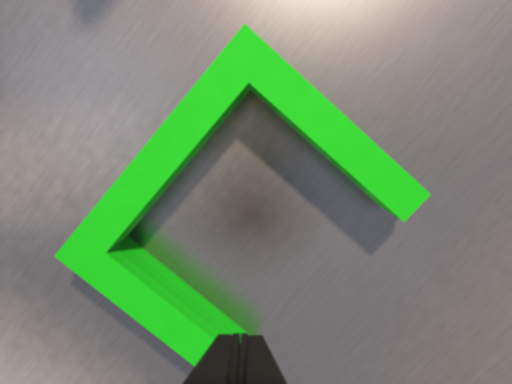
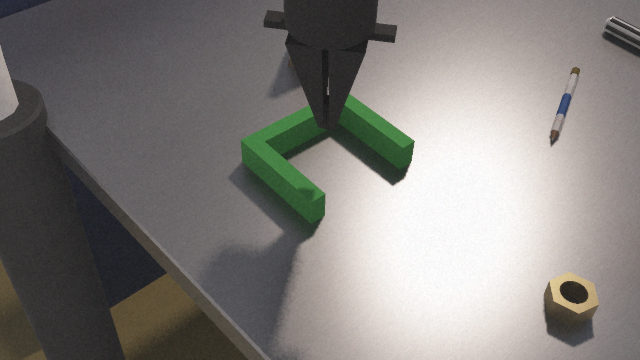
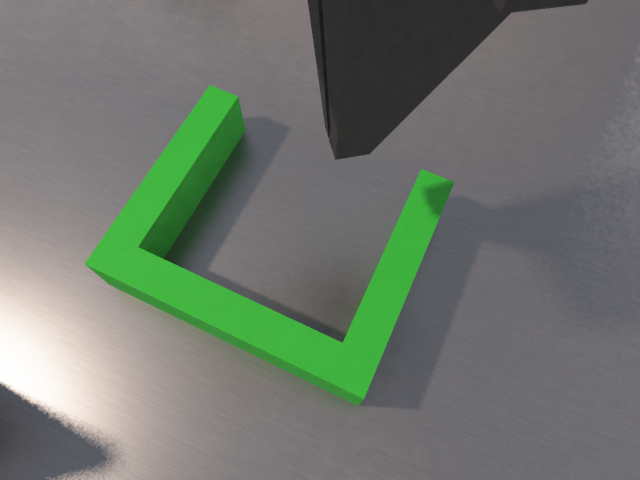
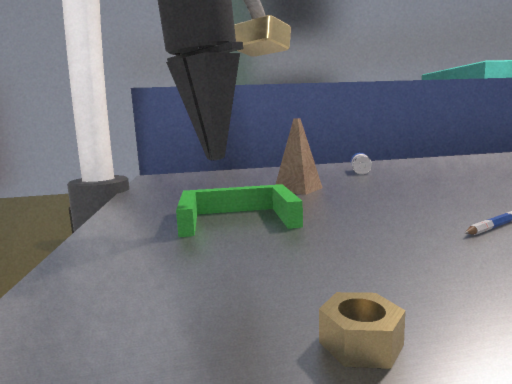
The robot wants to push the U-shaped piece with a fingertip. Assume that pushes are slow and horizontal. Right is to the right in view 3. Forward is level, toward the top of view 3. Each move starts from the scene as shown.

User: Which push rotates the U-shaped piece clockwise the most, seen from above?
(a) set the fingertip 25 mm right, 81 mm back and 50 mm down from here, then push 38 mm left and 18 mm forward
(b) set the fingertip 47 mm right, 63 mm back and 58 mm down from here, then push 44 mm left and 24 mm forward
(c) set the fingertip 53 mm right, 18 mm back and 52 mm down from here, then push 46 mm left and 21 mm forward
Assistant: (a)

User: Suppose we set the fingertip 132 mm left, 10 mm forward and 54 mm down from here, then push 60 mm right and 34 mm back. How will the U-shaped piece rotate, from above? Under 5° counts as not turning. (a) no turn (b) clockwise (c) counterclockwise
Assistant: c

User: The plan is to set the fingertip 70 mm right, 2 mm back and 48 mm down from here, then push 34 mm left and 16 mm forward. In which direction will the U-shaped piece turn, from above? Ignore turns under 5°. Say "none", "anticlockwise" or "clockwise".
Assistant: anticlockwise

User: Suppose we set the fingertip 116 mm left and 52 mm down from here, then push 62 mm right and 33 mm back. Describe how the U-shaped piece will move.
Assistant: It slides, and turns counterclockwise by about 15° (seen from above).

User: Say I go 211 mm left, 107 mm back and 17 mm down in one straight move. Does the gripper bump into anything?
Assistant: Yes

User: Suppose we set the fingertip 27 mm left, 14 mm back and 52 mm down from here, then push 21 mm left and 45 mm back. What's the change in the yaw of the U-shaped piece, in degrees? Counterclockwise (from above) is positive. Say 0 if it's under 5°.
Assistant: 0

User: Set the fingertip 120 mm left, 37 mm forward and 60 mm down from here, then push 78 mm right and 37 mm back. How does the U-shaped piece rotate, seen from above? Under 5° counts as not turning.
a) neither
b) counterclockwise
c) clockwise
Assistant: c

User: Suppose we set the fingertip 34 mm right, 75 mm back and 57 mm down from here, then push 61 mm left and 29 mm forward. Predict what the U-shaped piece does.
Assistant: It slides, and turns clockwise by about 15° (seen from above).

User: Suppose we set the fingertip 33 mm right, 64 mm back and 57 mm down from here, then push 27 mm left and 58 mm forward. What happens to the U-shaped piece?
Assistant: It slides, and turns counterclockwise by about 25° (seen from above).

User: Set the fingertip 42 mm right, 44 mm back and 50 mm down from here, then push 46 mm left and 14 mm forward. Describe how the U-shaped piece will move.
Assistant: It slides along with almost no turn.

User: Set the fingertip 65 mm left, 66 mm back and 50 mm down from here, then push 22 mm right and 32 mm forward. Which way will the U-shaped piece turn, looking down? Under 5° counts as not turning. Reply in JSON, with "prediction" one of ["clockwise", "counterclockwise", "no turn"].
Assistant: {"prediction": "no turn"}

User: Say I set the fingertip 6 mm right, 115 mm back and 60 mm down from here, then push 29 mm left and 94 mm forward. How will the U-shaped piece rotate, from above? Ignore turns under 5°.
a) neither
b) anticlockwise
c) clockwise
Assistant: b

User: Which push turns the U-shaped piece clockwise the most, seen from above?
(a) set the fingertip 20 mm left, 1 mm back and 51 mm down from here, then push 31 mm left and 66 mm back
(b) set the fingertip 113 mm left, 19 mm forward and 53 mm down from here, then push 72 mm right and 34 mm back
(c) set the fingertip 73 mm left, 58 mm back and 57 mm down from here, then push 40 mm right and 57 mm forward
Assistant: (c)

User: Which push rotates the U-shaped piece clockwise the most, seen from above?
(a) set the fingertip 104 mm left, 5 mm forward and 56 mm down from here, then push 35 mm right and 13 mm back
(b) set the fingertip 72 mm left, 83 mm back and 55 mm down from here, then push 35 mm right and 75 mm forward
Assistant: (b)
